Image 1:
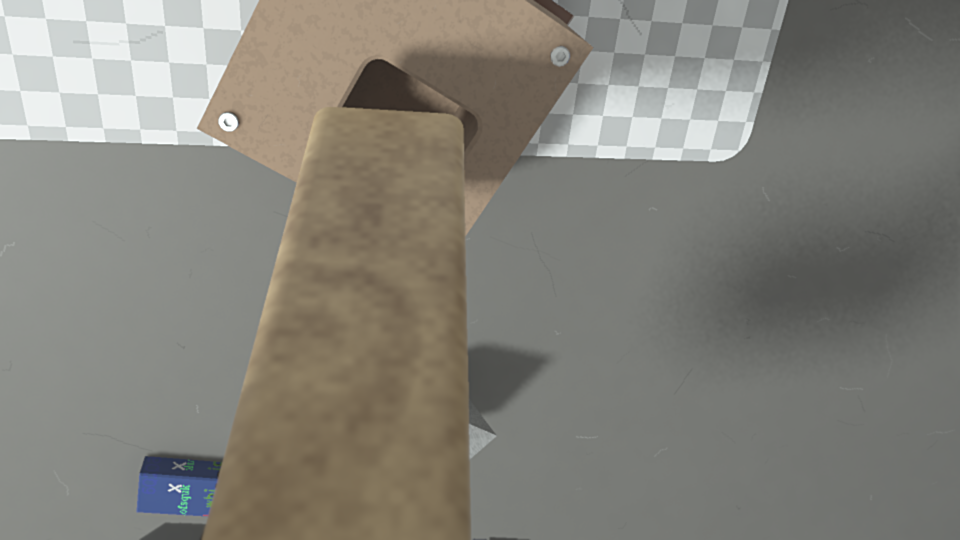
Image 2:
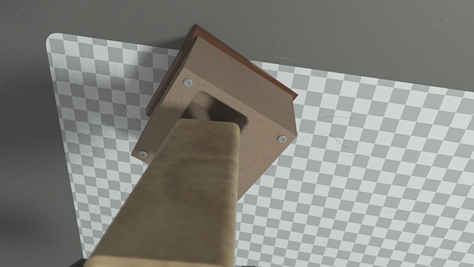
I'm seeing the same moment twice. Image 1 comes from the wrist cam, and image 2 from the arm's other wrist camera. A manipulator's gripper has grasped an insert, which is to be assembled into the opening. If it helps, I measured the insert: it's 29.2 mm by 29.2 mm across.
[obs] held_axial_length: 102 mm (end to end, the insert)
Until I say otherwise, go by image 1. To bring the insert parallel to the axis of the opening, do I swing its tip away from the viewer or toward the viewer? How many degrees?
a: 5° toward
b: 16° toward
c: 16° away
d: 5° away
c
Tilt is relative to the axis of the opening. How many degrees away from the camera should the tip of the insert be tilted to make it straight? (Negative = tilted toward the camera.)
16°
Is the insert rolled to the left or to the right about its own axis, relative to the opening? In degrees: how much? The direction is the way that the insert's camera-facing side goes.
left, 29°
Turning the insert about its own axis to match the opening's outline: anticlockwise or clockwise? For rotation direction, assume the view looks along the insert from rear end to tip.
clockwise
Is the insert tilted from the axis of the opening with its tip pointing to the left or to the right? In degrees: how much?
0°
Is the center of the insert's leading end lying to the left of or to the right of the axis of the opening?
left
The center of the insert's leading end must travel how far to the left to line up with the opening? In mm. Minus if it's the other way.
-1.2
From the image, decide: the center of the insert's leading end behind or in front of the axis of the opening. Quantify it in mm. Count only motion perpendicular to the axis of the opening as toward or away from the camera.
in front, 0.3 mm
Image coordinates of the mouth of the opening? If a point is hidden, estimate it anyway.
(397, 142)
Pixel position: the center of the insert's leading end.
(389, 169)
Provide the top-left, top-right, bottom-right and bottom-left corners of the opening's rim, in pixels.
(372, 53), (484, 122), (419, 222), (310, 162)
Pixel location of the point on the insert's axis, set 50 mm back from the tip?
(369, 351)
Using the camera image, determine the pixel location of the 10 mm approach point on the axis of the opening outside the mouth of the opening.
(396, 156)
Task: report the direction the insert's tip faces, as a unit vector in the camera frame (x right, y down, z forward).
[-0.03, -0.68, 0.74]
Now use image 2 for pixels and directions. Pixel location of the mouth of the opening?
(209, 125)
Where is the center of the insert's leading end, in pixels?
(206, 150)
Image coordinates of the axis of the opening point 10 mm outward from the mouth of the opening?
(207, 136)
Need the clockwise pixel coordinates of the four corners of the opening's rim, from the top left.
(198, 89), (249, 119), (219, 158), (171, 131)
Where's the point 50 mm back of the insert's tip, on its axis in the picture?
(191, 201)
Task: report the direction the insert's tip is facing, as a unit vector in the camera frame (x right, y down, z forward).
[0.02, -0.30, 0.95]
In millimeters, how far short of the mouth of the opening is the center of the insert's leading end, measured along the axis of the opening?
20.3 mm
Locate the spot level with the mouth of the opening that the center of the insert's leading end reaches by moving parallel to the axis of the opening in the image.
(211, 126)
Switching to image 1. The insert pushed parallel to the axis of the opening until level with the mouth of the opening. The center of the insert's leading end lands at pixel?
(392, 140)
